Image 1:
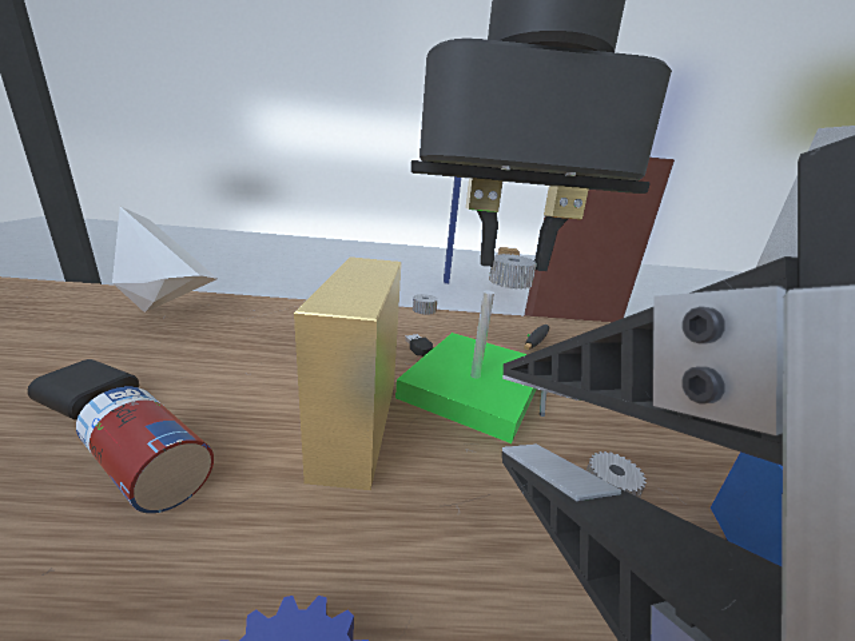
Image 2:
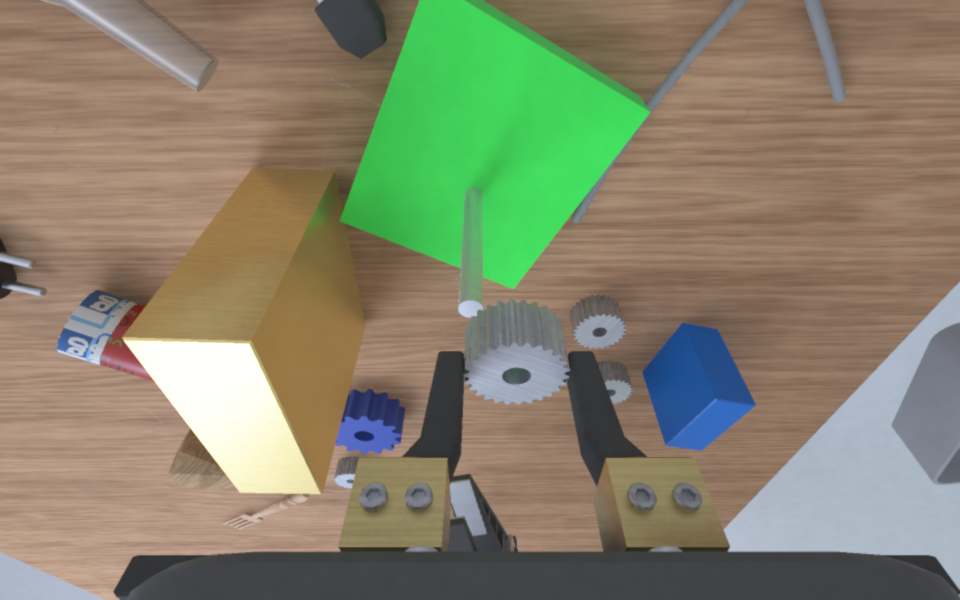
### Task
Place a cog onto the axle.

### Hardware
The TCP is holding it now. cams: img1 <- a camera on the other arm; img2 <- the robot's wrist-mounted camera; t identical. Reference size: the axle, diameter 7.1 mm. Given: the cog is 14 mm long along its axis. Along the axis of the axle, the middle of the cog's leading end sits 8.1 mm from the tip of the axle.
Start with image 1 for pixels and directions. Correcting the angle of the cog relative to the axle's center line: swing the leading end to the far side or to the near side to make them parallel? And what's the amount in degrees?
1° to the near side
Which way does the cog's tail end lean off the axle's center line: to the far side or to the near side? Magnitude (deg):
1° to the near side
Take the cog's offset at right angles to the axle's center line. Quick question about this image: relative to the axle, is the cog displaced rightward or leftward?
It's displaced rightward.
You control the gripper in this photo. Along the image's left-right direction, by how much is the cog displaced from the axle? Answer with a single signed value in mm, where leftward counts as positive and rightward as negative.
-11.8 mm
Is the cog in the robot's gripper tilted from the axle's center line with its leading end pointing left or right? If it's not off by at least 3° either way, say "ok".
ok
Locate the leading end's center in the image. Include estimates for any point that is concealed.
(510, 281)
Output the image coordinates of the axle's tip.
(488, 292)
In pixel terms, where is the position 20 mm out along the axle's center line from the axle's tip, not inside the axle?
(493, 261)
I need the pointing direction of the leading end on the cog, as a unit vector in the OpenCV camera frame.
[-0.08, 0.90, 0.42]
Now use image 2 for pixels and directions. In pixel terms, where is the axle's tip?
(470, 309)
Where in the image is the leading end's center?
(513, 332)
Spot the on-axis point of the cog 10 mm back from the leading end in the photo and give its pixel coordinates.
(515, 362)
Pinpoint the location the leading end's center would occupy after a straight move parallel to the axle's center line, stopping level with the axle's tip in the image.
(512, 311)
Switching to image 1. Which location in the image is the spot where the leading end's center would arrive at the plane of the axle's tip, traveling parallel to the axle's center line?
(507, 294)
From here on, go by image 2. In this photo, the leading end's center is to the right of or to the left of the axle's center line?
right
